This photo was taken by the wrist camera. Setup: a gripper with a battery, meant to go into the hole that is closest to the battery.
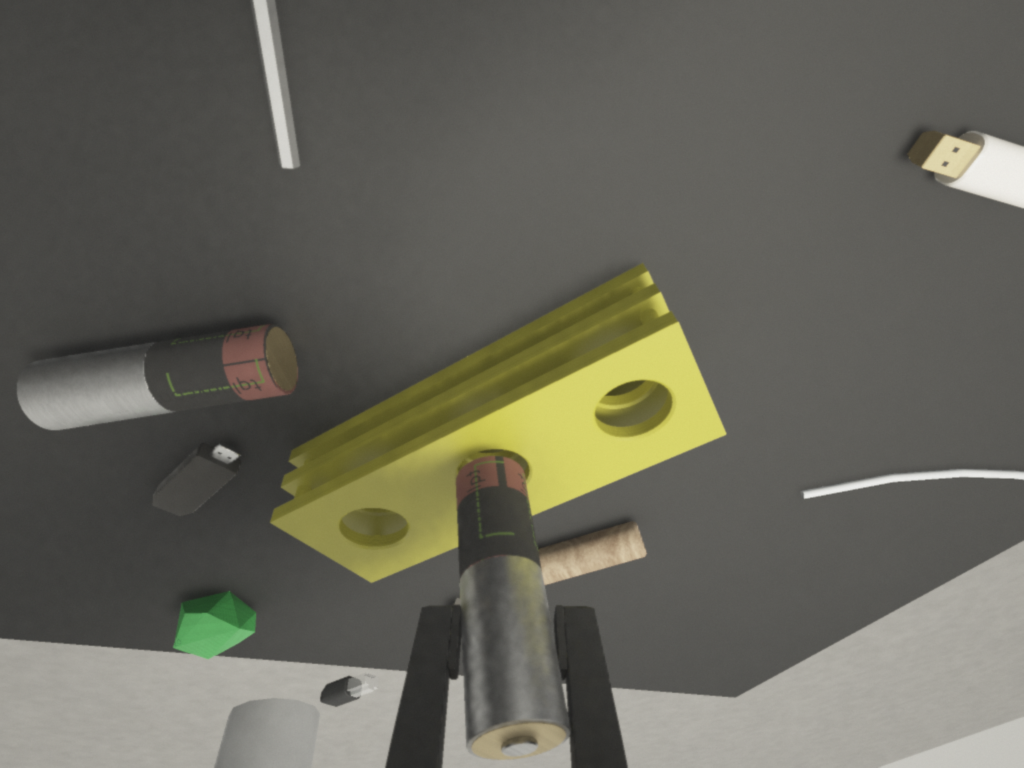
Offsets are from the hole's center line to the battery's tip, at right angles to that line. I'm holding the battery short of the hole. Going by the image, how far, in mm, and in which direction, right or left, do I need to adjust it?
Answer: 1.1 mm, right
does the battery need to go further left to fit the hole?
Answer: no
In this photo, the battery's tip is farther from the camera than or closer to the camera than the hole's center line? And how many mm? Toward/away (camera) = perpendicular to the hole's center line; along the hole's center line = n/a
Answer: closer, 4.8 mm
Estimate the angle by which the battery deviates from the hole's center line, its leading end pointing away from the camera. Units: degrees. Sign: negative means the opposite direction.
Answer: 3
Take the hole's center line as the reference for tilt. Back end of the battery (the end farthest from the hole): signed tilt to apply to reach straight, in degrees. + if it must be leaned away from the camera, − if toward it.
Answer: 3°
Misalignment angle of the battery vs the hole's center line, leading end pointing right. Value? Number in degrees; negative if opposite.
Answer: -1
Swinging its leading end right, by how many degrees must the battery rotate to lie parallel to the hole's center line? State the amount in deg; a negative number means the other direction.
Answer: 1
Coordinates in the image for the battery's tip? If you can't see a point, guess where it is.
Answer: (490, 479)
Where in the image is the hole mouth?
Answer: (493, 475)
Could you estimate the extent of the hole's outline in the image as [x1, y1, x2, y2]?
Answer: [457, 450, 529, 498]
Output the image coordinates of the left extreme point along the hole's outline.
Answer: (457, 478)
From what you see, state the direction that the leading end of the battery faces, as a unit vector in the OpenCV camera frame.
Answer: [-0.12, -0.63, 0.77]
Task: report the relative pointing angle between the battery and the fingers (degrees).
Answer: 7 deg
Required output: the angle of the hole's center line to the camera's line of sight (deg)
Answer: 50 deg
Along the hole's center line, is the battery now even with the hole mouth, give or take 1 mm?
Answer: no
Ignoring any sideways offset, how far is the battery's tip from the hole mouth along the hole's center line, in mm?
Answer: 5.5 mm
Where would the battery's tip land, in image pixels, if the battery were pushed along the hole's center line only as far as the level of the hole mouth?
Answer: (489, 465)
